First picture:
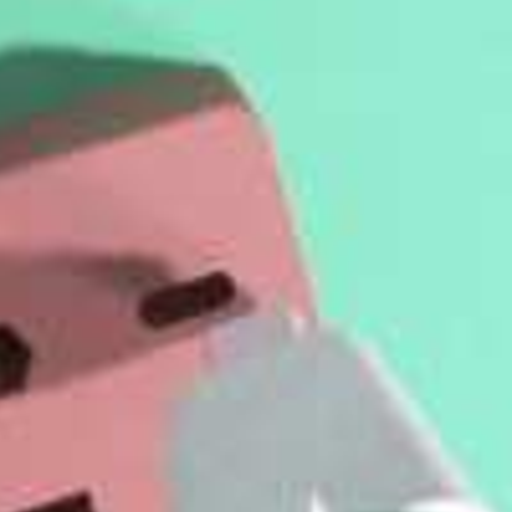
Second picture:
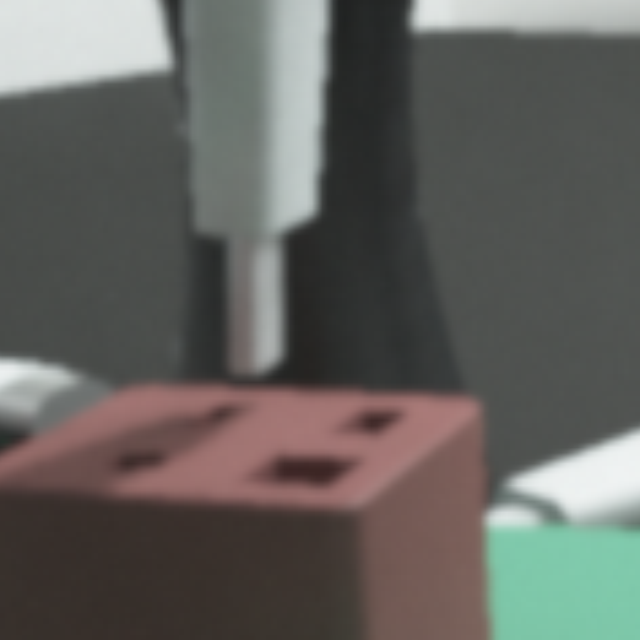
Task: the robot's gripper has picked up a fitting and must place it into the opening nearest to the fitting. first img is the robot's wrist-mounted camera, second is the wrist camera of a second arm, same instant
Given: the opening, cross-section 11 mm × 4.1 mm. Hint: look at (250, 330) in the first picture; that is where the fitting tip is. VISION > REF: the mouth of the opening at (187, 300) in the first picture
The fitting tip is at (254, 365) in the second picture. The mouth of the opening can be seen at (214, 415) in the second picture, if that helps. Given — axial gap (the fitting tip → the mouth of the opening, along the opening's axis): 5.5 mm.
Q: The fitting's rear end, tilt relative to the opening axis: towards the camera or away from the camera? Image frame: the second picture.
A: towards
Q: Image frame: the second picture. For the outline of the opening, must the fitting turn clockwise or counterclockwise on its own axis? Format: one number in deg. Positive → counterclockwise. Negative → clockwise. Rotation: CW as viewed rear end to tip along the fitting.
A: -2
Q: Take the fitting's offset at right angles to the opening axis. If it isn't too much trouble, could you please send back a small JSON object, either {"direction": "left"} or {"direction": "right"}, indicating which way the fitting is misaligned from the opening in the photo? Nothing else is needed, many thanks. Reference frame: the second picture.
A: {"direction": "right"}
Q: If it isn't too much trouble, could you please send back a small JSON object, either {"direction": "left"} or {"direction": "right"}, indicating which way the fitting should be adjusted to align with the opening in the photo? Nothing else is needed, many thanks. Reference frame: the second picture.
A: {"direction": "left"}
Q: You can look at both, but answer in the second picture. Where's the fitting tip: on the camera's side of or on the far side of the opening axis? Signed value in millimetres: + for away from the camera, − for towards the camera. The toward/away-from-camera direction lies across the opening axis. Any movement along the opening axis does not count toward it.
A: 3.3
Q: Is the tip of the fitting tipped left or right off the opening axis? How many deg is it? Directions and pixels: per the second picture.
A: left, 5°
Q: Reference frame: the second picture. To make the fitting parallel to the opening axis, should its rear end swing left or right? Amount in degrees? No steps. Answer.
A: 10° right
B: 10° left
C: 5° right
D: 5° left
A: D
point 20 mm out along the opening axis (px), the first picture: (200, 354)
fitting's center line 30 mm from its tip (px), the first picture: (290, 452)
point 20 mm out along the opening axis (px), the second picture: (202, 265)
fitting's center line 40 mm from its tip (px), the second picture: (256, 63)
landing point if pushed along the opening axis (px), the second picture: (258, 405)
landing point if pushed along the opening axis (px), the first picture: (245, 316)
